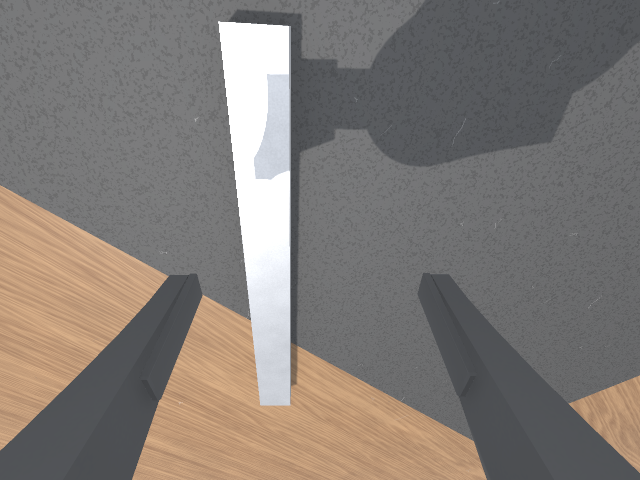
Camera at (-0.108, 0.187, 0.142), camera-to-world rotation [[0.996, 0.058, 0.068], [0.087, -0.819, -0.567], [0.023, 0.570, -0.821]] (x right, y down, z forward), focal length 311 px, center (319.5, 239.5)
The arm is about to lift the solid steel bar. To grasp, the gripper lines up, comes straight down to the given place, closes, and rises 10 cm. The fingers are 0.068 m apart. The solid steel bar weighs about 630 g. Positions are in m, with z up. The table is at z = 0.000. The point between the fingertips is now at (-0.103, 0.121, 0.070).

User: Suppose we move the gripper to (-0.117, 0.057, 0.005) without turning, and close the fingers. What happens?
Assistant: It's held firmly, and lifts cleanly.

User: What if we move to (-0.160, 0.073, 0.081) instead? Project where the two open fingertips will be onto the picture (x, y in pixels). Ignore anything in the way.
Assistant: (45, 398) and (239, 395)

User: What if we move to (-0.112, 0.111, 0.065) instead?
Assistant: (183, 291) and (383, 290)

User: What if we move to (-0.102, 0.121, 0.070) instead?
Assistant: (205, 284) and (424, 283)
